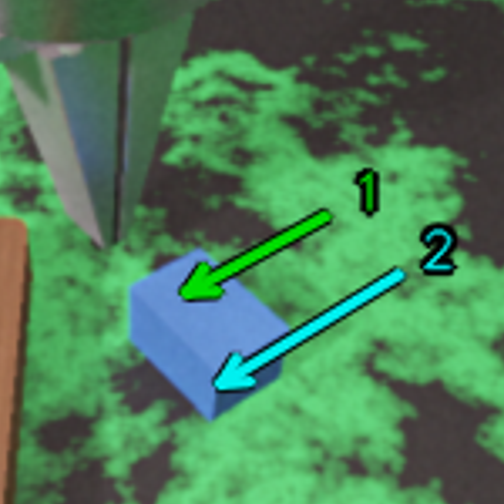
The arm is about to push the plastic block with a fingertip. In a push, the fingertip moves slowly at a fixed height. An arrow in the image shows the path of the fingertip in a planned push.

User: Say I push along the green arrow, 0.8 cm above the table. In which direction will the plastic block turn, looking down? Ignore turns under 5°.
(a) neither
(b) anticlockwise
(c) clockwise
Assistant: b
